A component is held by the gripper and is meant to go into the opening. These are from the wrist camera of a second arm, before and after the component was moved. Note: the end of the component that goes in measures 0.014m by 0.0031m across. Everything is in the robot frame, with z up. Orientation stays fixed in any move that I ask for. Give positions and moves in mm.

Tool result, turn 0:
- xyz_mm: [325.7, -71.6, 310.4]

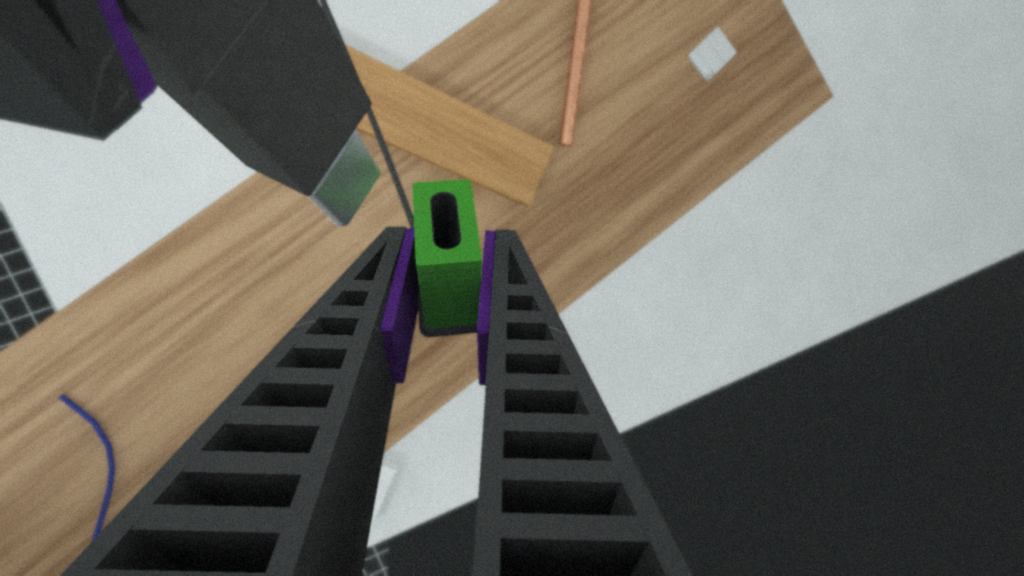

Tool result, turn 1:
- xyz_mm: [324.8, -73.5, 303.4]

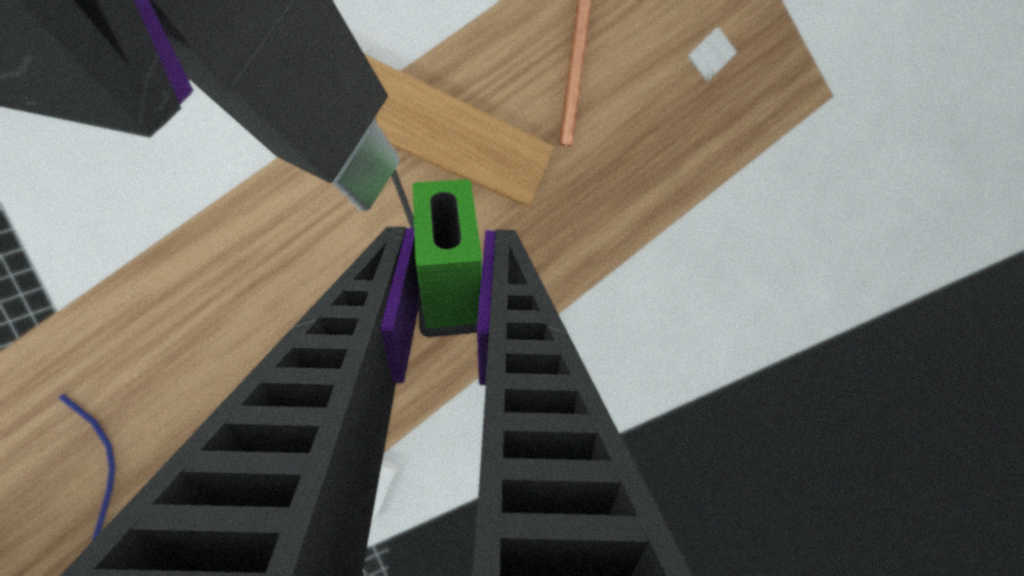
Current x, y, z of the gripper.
[324.8, -73.5, 303.4]

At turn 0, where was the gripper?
[325.7, -71.6, 310.4]
